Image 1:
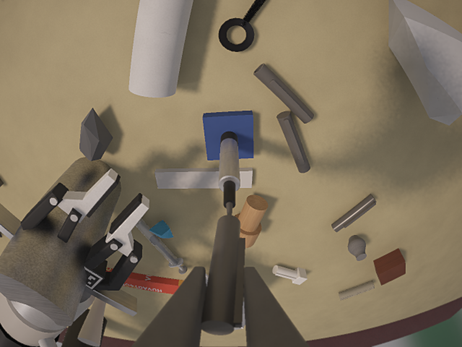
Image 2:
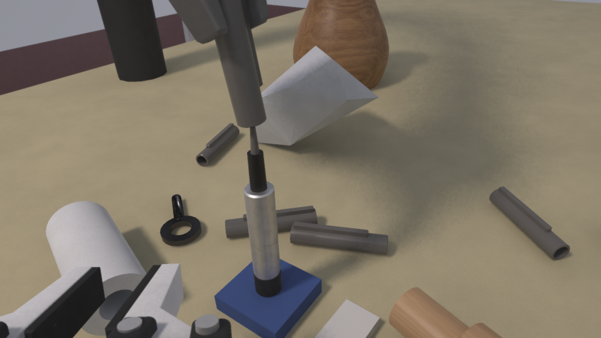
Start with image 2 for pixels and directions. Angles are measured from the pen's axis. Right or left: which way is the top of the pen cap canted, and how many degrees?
Left, 7 degrees

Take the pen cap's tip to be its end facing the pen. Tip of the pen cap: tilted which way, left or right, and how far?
7° to the right

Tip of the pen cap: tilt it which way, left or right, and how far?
7° to the left
